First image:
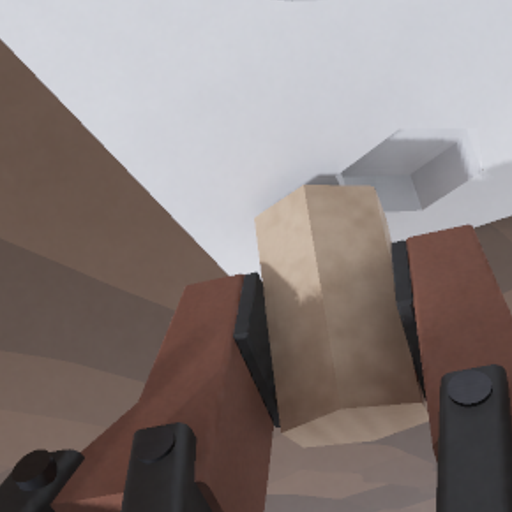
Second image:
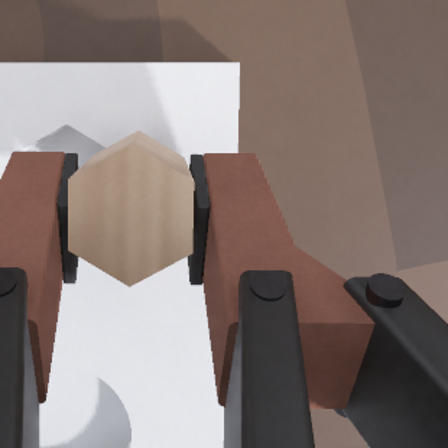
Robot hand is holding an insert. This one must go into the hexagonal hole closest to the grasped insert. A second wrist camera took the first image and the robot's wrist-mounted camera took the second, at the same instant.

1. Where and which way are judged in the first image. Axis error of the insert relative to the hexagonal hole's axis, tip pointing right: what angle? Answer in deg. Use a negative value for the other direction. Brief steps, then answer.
Tip at [322, 218]
30 mm back along its center line: [354, 398]
If it were straight, that would be at [369, 394]
The difference has a component of 15.7 px left
At about 6.99 px/mm, that's 15.7 / 6.99 = 2.2 mm
Its tail end leans asin(2.2 / 30) = 4° that way, so its tip points right
Final answer: 4

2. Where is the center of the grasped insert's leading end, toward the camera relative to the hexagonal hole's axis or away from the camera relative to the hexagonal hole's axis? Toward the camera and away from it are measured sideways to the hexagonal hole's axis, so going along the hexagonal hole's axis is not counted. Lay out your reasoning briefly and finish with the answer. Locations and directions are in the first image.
The first image: tip at [322, 218], hexagonal hole at [411, 173]
The second image: tip at [137, 183], hexagonal hole at [66, 183]
Let g be the gap along the axis, d the offset away from the first image's camera, and s the offset to the right in the first image
s ≈ -15.9 mm
In the first image it looks 2.0 mm out along the axis: 0.86 g + 0.51 d + 0.04 s = 2.0
In the second image it looks 8.1 mm across the axis (down is positive): -0.8 d - 0.59 s = 8.1
Solving: g = 2.1 mm, d = 1.6 mm
Final answer: away

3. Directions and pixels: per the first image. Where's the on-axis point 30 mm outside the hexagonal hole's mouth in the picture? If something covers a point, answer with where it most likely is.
[472, 346]

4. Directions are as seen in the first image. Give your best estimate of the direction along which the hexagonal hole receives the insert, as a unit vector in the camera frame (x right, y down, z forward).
[-0.23, -0.85, 0.48]

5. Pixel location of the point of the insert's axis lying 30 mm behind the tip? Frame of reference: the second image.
[131, 211]

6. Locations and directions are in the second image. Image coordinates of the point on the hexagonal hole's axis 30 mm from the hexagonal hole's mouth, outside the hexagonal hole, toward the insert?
[26, 209]

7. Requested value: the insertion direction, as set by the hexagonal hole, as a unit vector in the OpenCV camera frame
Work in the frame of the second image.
[0.13, -0.07, 0.99]

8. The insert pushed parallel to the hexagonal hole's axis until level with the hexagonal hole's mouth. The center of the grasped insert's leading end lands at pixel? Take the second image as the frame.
[139, 181]

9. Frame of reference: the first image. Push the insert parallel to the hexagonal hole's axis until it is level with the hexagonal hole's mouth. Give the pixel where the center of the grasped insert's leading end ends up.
[319, 207]

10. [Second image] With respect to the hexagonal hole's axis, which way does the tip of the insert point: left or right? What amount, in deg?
left, 4°

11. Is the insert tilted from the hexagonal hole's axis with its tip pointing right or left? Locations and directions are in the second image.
left
